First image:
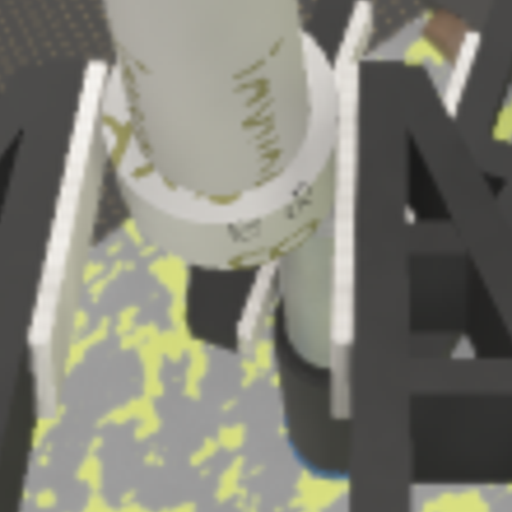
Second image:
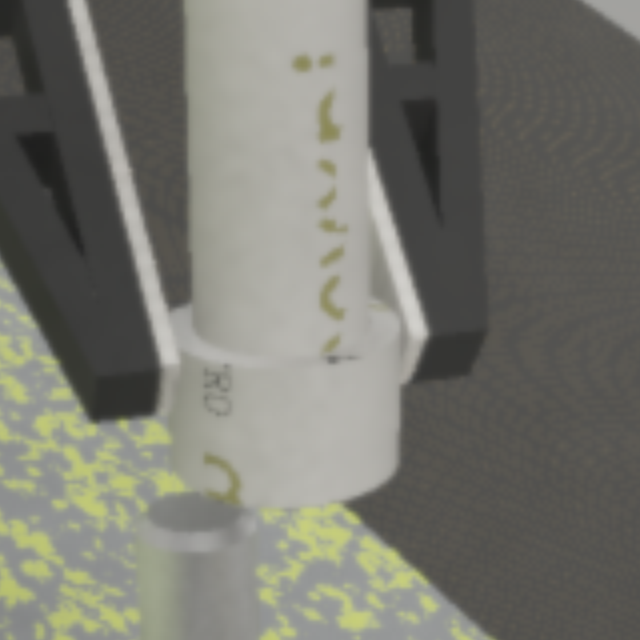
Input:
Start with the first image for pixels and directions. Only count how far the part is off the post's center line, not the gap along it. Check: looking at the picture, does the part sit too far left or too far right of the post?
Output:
Too far left
